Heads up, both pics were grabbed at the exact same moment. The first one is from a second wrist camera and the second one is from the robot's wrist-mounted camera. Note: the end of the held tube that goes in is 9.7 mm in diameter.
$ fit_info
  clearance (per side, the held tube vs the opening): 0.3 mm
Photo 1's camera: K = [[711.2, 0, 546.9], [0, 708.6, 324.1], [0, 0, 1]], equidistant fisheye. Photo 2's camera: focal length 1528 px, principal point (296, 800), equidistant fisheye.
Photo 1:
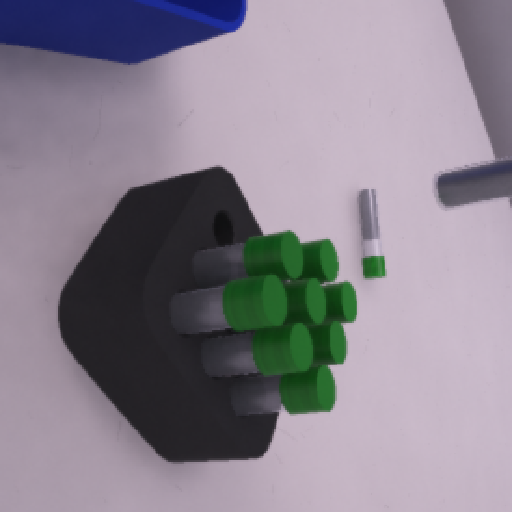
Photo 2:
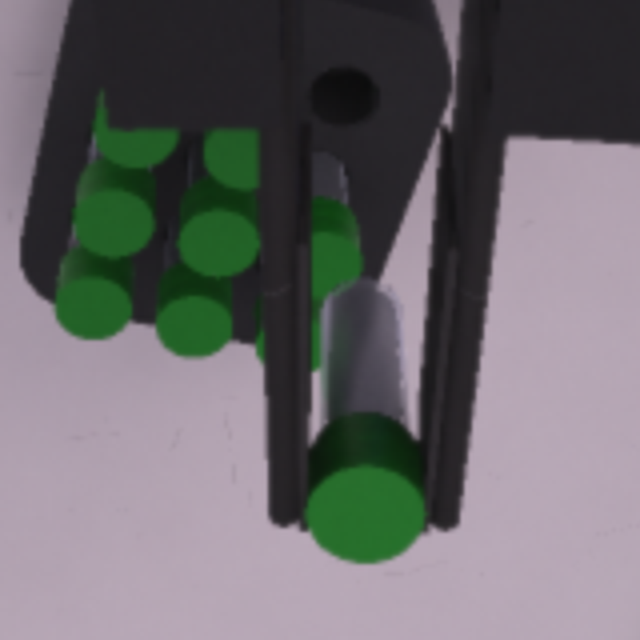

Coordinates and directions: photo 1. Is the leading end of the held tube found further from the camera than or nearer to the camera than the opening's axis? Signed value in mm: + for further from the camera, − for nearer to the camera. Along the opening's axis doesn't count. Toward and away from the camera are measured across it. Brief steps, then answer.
Photo 1: tip at (440, 191), opening at (225, 230)
Photo 2: tip at (362, 309), opening at (342, 98)
Let g be the gap along the axis, d the offset away from photo 1's camera, and s the offset downward in photo 1
s ≈ -0.2 mm
In photo 1 it looks 50.9 mm out along the axis: 0.85 g + 0.52 d = 50.9
In photo 2 it looks -0.9 mm across the axis (right is positive): 0.55 d - 0.84 s = -0.9
Solving: g = 61.1 mm, d = -1.9 mm
Answer: -1.9
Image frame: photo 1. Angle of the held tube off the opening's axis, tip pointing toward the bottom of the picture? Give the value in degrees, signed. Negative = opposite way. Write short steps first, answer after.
Tip at (440, 191)
10 mm back along its center line: (479, 183)
If it were straight, that would be at (481, 185)
The difference has a component of 1.9 px toward the top of the picture
At about 4.25 px/mm, that's 1.9 / 4.25 = 0.4 mm
Its rear end leans asin(0.4 / 10) = 2° that way, so its tip points toward the bottom of the picture
Answer: +2
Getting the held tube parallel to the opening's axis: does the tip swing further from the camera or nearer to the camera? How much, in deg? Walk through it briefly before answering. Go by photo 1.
If it were straight, the held tube would be seen about 76° from end-on
It's seen about 68° from end-on
Its rear end leans 76 - 68 = 8° nearer to the camera, so its tip points further from the camera
Answer: 8° nearer
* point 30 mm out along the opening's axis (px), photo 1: (325, 211)
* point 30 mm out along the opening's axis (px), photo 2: (355, 194)
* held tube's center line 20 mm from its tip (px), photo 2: (363, 389)
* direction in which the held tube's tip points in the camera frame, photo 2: [0.03, -0.71, 0.71]
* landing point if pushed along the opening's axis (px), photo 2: (335, 90)
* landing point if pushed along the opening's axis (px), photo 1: (221, 231)
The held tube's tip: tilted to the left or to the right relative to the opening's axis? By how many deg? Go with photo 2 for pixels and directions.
2° right
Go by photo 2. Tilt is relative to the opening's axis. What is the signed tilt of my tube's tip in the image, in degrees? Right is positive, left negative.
2°
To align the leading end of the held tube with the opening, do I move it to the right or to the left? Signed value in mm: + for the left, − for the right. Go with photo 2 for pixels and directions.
-0.9
